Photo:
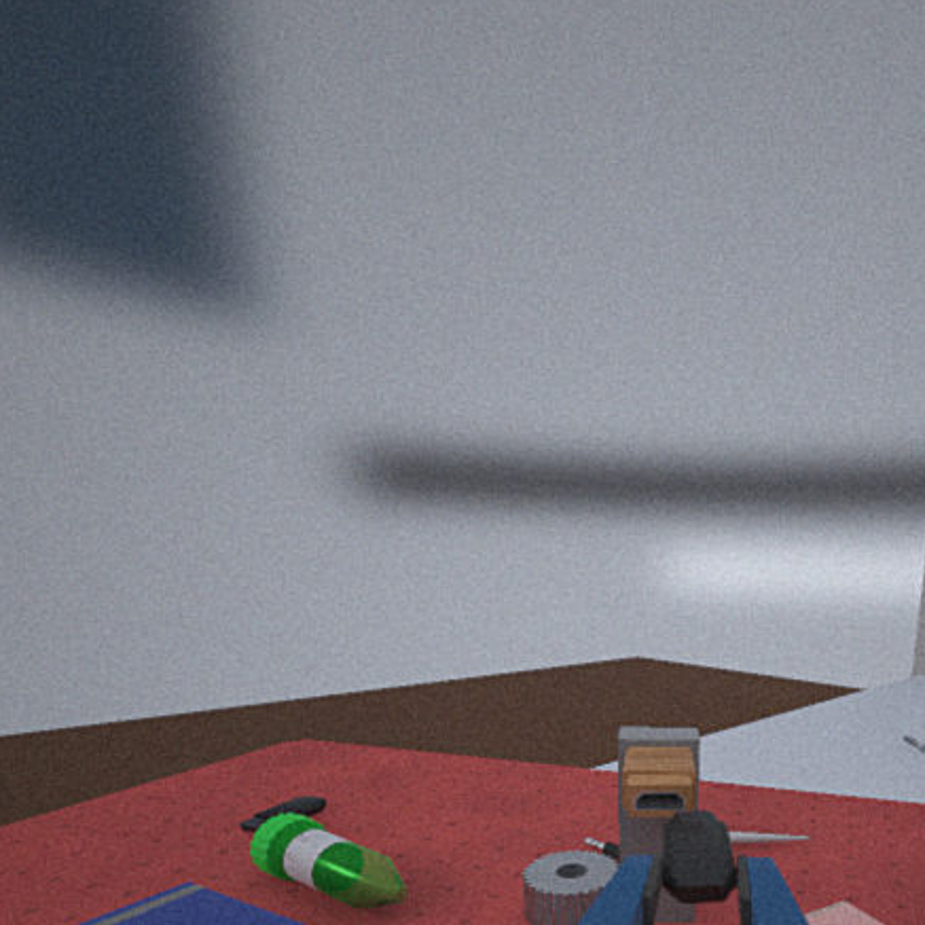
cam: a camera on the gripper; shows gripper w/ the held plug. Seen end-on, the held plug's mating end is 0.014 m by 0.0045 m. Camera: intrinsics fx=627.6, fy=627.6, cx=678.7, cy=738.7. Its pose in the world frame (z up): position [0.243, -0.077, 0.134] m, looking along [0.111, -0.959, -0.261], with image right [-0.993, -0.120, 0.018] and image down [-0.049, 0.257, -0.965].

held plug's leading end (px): (694, 817)
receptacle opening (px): (659, 801)
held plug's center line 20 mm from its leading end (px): (697, 849)
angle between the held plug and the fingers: 11°
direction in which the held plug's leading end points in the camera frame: [-0.02, -0.33, 0.94]
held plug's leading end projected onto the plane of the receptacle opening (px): (693, 814)
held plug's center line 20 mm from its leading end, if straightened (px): (698, 845)
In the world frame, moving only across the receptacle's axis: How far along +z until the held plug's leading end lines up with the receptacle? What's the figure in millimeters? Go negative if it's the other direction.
4
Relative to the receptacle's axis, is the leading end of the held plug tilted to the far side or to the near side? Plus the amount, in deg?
4° to the near side
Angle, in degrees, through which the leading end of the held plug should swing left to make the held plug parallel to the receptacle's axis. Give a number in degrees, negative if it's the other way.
1
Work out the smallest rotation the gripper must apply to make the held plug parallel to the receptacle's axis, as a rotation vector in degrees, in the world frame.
[4, 1, 1]
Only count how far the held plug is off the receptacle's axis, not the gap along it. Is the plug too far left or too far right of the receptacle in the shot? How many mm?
Right, 10 mm
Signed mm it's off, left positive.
-10 mm
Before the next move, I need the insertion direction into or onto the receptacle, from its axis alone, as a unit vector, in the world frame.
[0.16, -0.99, 0.00]
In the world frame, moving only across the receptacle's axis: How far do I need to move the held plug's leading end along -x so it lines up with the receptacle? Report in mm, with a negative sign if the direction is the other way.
-10
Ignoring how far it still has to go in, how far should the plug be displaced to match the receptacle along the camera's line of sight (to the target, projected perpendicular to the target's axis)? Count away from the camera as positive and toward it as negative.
-5 mm
